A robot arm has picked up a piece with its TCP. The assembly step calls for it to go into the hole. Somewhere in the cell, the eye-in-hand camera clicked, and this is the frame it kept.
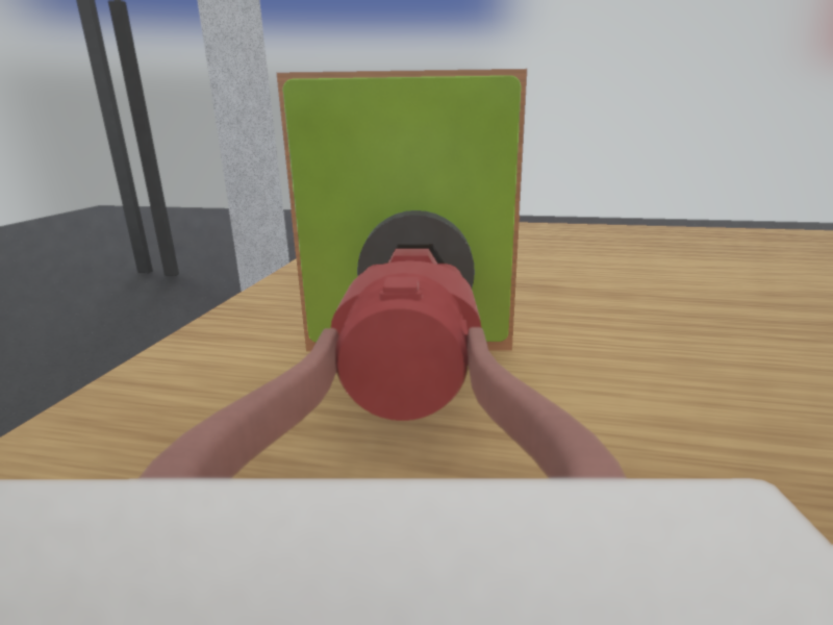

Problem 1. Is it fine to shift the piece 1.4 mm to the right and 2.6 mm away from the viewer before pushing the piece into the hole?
Yes. It's already straight, so go ahead.
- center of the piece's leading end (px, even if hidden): [412, 275]
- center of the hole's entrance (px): [415, 273]
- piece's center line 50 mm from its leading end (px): [407, 313]
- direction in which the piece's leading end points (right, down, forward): [0.01, -0.36, 0.93]
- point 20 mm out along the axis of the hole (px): [414, 286]
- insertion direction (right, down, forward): [0.01, -0.36, 0.93]
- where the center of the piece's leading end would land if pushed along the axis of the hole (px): [413, 268]
